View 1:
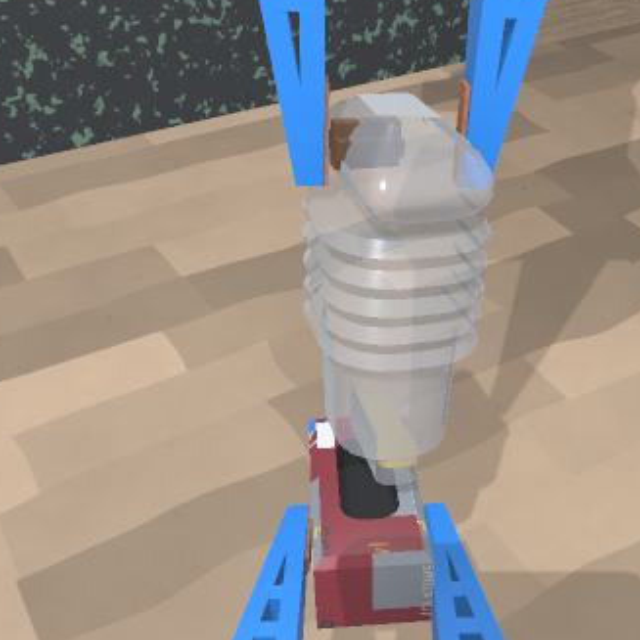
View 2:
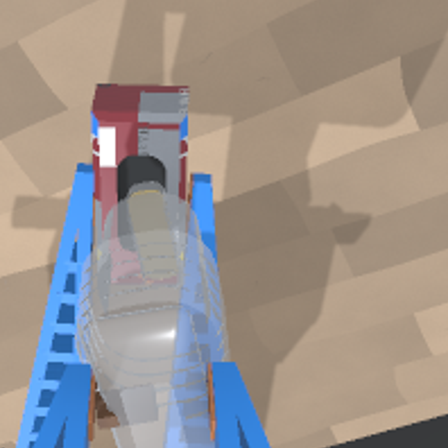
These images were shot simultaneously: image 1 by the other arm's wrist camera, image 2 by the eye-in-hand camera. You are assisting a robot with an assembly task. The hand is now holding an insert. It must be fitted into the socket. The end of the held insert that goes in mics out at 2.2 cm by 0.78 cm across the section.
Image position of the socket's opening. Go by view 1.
(366, 475)
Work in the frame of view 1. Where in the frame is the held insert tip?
(382, 449)
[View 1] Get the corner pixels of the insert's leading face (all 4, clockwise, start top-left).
(348, 420), (384, 415), (419, 481), (379, 487)
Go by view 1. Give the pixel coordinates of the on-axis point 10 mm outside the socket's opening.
(365, 433)
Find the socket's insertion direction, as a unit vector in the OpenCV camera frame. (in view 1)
[-0.01, 0.82, 0.57]
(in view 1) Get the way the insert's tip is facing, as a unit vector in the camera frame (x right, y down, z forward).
[-0.05, 0.81, 0.58]
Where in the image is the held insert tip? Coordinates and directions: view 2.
(154, 223)
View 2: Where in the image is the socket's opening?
(141, 205)
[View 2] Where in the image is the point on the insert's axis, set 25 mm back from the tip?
(154, 291)
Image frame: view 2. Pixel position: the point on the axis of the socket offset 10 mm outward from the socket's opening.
(139, 229)
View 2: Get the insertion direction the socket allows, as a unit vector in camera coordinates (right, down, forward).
[-0.01, -0.57, 0.82]
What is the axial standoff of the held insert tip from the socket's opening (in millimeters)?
7 mm
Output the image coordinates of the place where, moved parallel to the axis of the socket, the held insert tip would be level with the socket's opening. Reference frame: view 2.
(155, 208)
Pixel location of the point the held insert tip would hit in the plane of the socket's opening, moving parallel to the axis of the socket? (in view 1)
(382, 476)
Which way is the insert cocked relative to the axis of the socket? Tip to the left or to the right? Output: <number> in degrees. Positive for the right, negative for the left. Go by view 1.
-2
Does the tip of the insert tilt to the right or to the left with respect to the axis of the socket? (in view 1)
left
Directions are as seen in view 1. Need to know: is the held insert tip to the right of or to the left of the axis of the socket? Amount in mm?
right, 3 mm
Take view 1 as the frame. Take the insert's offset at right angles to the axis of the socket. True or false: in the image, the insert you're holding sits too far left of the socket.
False
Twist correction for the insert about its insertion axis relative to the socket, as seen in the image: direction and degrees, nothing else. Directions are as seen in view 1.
clockwise 12°
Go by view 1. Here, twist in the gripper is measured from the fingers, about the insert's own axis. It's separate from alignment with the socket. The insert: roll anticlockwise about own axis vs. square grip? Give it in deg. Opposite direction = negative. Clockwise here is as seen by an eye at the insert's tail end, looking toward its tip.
12
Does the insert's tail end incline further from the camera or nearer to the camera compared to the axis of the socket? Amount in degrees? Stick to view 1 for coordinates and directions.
nearer, 1°
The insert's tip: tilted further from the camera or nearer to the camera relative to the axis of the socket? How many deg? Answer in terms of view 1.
further, 1°
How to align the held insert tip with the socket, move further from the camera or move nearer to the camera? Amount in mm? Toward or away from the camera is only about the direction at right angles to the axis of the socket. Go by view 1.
0 mm
